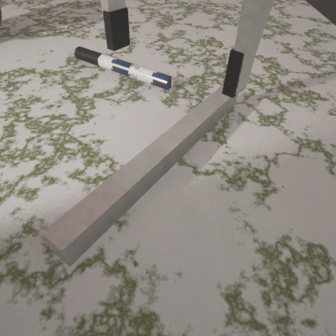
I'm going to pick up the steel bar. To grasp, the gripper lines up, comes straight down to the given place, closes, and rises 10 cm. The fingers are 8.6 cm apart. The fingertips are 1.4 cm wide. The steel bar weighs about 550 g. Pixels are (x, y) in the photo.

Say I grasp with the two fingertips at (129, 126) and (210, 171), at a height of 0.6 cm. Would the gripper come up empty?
No.
